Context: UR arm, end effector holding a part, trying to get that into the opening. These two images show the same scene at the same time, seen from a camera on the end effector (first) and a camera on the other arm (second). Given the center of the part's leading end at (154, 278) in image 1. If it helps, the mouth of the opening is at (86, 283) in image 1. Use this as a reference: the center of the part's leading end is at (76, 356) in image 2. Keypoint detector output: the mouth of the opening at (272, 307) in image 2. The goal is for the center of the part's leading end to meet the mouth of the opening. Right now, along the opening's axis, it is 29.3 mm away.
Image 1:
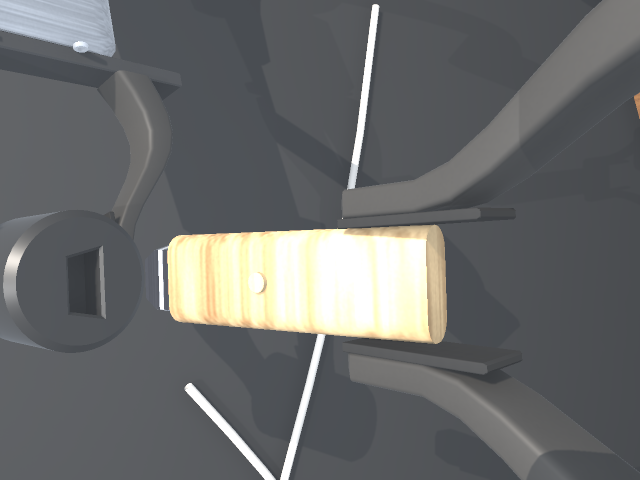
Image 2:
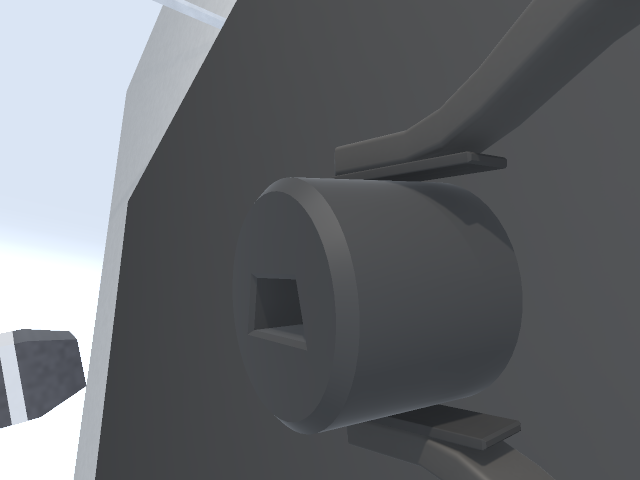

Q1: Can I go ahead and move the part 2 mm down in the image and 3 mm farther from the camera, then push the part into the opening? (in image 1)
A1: No. That move goes the wrong way. Swing the part's back end 7.3° closer to the camera, pivoting on its tip. Shift the part 2 mm down in the image and 3 mm closer to the camera. Then push it straight in.

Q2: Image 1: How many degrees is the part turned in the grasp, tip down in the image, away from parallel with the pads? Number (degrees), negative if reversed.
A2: -0.8

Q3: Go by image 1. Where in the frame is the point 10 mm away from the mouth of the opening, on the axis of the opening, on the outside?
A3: (103, 284)

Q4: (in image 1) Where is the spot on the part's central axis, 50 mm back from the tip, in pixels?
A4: (318, 281)

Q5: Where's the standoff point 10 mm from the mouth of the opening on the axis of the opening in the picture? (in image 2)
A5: (213, 313)

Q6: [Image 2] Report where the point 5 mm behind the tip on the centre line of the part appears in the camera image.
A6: (34, 366)

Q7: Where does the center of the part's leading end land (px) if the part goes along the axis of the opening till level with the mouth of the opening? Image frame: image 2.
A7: (278, 330)

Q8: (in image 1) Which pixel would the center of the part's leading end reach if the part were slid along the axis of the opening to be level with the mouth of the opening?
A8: (97, 276)
